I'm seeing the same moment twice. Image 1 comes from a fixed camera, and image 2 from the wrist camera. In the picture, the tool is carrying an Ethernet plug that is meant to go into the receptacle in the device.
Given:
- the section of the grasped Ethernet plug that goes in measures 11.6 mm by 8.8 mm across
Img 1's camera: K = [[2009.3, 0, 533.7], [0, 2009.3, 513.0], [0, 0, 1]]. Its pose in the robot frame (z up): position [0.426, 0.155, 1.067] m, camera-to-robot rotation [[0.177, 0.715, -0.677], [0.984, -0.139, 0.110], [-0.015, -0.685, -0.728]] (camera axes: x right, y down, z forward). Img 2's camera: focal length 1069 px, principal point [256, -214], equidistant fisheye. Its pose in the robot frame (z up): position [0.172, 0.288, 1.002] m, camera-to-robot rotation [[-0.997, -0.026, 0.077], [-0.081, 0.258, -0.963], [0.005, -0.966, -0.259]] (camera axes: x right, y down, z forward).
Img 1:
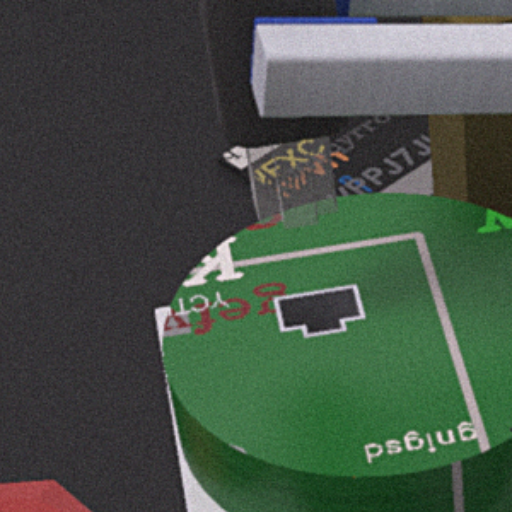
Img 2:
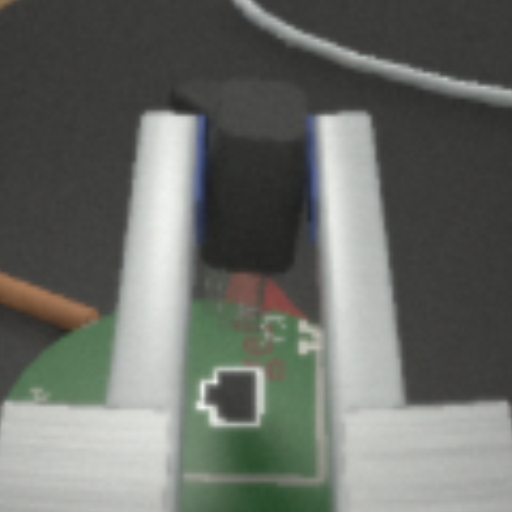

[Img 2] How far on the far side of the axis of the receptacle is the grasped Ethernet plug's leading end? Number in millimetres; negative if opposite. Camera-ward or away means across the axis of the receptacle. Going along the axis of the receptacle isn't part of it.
1.6

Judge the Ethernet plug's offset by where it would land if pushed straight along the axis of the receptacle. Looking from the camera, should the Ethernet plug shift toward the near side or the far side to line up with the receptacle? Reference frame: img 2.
Near side

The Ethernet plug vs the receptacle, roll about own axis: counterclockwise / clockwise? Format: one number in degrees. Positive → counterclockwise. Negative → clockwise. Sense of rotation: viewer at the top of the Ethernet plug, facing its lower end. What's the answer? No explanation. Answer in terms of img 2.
2

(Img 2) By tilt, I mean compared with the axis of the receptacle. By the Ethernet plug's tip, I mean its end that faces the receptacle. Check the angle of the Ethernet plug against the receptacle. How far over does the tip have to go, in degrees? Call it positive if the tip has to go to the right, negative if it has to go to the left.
+5°
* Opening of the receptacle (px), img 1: [319, 308]
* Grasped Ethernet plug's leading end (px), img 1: [295, 208]
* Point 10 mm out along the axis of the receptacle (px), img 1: [313, 258]
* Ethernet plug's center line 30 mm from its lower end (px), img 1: [270, 25]
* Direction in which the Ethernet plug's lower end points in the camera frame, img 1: [0.04, 0.75, 0.66]
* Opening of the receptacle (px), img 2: [237, 396]
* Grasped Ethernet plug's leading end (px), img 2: [238, 308]
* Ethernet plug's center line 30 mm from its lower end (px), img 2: [256, 160]
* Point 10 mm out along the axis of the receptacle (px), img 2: [237, 356]
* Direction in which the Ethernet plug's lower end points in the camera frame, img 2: [-0.10, 0.96, 0.26]
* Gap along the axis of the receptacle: 19.8 mm
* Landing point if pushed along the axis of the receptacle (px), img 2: [238, 389]
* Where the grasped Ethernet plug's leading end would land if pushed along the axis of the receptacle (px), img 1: [308, 309]

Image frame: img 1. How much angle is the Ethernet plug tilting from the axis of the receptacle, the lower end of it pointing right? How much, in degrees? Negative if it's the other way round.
1

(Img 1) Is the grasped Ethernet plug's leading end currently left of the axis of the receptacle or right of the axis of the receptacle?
Left
